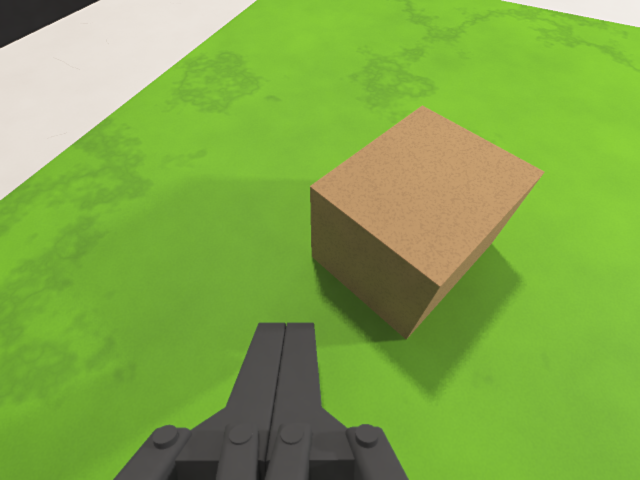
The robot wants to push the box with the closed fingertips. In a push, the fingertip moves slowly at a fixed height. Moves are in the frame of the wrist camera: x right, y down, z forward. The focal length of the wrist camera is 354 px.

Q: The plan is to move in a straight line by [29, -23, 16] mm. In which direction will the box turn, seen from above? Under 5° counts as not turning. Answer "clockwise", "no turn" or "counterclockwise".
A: no turn

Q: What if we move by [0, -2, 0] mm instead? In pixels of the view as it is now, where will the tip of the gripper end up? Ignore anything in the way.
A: [286, 328]

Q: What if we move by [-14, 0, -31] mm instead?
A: [216, 369]
